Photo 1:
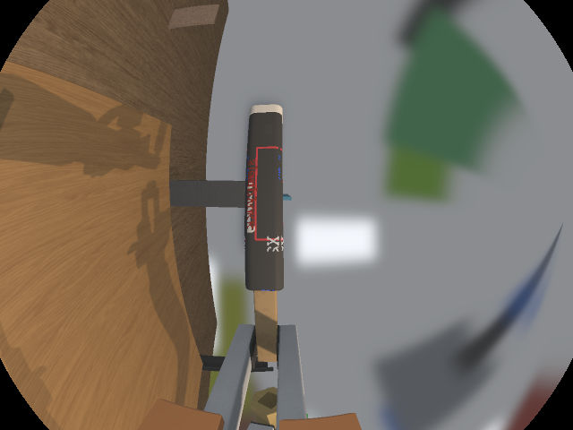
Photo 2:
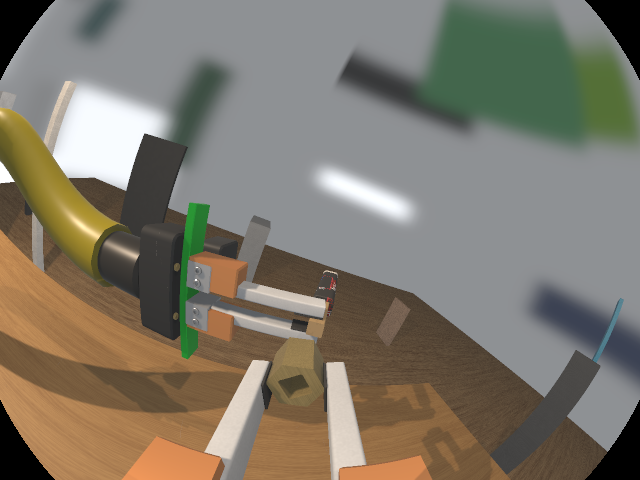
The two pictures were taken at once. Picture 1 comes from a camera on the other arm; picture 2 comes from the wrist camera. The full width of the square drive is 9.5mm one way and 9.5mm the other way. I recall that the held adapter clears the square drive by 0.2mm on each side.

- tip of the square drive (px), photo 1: (268, 356)
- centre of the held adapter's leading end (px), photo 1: (270, 400)
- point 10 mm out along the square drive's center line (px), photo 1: (269, 371)
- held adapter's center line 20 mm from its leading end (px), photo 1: (275, 417)
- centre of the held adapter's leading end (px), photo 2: (299, 356)
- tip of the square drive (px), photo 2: (315, 329)
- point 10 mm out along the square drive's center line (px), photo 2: (312, 337)
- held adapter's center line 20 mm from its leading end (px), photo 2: (296, 380)
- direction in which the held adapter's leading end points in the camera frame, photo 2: [-0.01, 0.00, 1.00]
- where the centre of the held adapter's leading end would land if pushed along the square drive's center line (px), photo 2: (309, 328)
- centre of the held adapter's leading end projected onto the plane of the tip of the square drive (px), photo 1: (267, 360)

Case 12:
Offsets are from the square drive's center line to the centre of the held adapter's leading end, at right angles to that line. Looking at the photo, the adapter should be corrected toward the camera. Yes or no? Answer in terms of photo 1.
No

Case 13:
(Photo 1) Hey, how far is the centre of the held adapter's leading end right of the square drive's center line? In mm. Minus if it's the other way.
-1

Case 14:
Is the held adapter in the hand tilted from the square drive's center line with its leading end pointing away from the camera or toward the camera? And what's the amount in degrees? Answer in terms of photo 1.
toward, 5.4°

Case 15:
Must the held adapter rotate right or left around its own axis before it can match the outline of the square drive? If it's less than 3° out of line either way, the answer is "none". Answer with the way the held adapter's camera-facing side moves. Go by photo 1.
right

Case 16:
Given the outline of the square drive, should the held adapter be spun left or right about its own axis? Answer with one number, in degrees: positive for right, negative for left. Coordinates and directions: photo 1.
35.9

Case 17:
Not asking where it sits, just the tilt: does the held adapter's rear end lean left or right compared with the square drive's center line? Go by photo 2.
right
